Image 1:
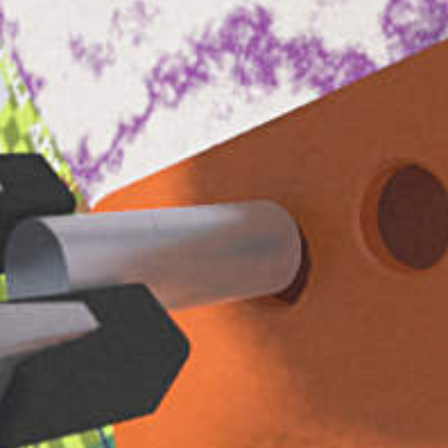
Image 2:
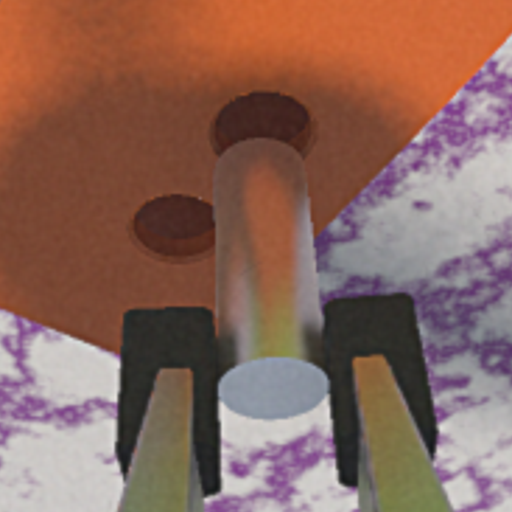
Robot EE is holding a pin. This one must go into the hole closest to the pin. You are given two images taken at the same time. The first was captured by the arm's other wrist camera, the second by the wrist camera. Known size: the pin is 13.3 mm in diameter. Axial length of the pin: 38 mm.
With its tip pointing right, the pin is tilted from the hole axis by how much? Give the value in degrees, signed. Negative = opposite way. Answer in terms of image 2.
0
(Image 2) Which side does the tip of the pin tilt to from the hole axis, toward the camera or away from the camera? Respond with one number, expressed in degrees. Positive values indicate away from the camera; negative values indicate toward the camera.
0
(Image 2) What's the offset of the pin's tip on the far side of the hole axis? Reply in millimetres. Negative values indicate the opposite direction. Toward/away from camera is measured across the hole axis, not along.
+3.8
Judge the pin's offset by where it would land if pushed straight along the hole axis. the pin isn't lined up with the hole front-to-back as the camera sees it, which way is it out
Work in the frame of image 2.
back, away from the camera
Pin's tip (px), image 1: (264, 247)
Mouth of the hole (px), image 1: (268, 260)
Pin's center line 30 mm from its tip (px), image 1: (95, 269)
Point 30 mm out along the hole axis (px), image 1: (107, 284)
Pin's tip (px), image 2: (259, 172)
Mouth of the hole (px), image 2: (263, 133)
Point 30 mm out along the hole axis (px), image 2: (274, 290)
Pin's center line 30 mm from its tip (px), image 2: (269, 335)
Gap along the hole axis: 4.1 mm
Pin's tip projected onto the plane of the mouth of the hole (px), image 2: (258, 153)
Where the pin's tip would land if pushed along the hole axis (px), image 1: (283, 244)
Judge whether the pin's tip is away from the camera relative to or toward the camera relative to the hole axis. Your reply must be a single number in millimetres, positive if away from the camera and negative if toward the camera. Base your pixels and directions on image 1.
-3.4
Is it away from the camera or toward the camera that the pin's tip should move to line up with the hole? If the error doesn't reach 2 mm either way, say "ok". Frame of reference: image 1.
Away
